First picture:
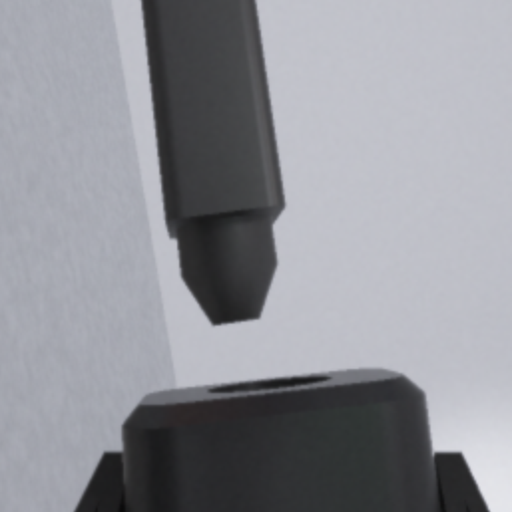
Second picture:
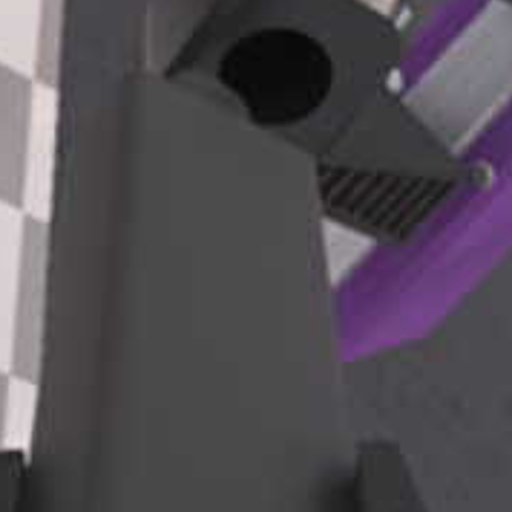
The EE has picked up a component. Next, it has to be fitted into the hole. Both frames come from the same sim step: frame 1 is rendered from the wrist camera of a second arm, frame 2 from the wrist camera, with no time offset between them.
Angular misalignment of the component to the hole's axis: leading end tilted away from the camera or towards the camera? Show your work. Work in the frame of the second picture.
If it were straight, the component would be seen about 34° from end-on
It's seen about 36° from end-on
Its tail end leans 36 - 34 = 2° away from the camera, so its leading end points towards the camera
=> towards

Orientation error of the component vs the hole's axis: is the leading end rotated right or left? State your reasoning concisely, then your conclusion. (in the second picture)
Leading end at (193, 90)
50 mm back along its center line: (192, 467)
If it were straight, that would be at (216, 452)
The difference has a component of 26.6 px left
At about 12.77 px/mm, that's 26.6 / 12.77 = 2.1 mm
Its tail end leans asin(2.1 / 50) = 2° that way, so its leading end points right
=> right

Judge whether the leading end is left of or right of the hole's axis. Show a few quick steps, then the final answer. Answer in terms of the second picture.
Leading end at (193, 90), hole at (275, 77)
Gap along the axis ≈ 6.9 mm
Pushed straight in, it lands at (191, 57)
Its miss has a component of 80.6 px left
Scale that way ≈ 8.44 px/mm
Offset = 80.6 / 8.44 = 9.5 mm
=> left

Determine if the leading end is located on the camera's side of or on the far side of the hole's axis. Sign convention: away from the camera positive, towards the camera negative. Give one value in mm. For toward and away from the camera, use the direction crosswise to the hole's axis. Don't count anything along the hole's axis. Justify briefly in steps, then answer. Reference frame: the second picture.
The second picture: leading end at (193, 90), hole at (275, 77)
The first picture: leading end at (236, 322), hole at (269, 384)
Let g be the gap along the axis, d the offset away from the second picture's camera, and s the offset to the right in the second picture
s ≈ -9.5 mm
In the second picture it looks -0.1 mm out along the axis: 0.56 g + 0.83 d + 0.05 s = -0.1
In the first picture it looks 7.6 mm out along the axis: 1.0 g - 0.05 d - 0.05 s = 7.6
Solving: g = 6.9 mm, d = -4.2 mm
=> -4.2
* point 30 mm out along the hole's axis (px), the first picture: (246, 122)
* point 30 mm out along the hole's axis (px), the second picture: (303, 247)
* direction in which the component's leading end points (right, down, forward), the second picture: [-0.03, -0.47, 0.88]
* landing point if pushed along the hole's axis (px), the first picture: (240, 380)

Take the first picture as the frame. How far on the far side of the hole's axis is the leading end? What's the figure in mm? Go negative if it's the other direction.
9.9
